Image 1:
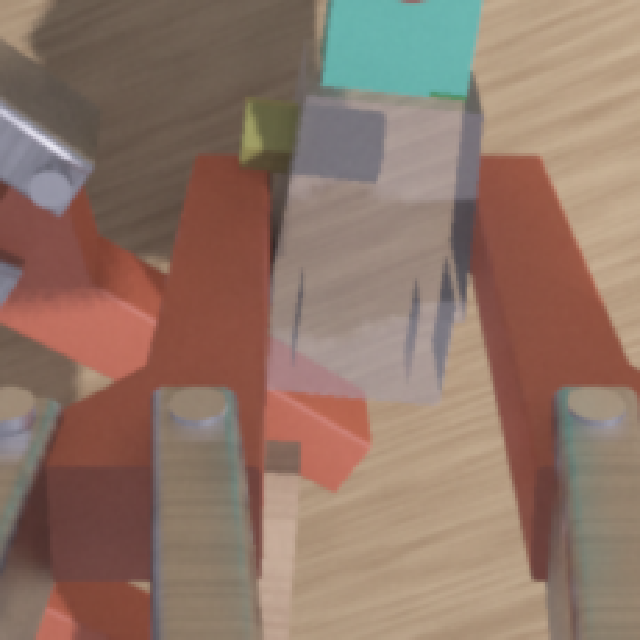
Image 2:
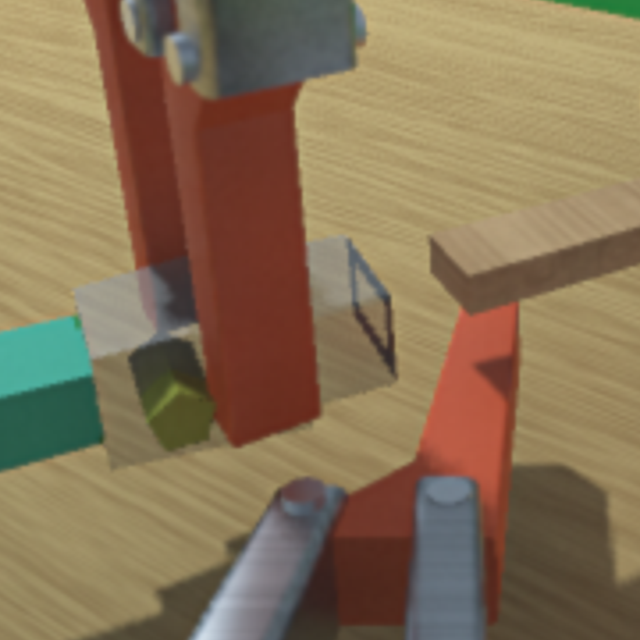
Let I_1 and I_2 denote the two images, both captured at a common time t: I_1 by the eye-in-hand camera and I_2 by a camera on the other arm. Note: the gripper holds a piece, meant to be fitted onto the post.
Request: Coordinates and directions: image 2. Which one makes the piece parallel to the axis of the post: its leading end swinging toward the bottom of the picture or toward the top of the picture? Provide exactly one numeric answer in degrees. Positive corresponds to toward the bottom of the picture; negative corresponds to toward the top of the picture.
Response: -2
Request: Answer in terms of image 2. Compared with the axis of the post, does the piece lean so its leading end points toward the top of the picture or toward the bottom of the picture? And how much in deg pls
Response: 2° down
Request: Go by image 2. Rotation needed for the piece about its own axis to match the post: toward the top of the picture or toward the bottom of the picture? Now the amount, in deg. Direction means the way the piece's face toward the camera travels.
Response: 2° down
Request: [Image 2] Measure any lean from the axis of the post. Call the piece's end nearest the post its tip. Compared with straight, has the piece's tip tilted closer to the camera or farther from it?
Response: Closer to the camera.
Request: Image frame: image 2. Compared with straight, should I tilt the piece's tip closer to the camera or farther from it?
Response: Farther from the camera.
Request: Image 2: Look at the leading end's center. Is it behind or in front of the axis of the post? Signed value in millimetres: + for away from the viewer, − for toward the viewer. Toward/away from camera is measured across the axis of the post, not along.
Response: 13.5
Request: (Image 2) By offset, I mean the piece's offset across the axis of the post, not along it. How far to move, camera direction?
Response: 13.5 mm toward the camera.
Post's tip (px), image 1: x=245, y=454
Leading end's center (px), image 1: x=349, y=363
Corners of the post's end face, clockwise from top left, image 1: x=193, y=434, x=301, y=441, x=299, y=475, x=188, y=467
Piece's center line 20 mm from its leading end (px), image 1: x=372, y=203
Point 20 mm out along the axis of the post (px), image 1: x=254, y=291
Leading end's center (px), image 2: x=371, y=305
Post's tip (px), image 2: x=449, y=274
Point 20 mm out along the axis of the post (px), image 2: x=295, y=318
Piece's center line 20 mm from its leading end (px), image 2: x=218, y=344
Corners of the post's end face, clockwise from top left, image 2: x=428, y=234, x=468, y=275, x=470, y=316, x=430, y=273
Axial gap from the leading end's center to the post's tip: 6.8 mm
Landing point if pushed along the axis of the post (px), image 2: x=418, y=292
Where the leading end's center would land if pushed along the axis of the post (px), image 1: x=345, y=415
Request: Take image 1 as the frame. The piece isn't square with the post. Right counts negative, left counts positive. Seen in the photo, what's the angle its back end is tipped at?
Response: -3°
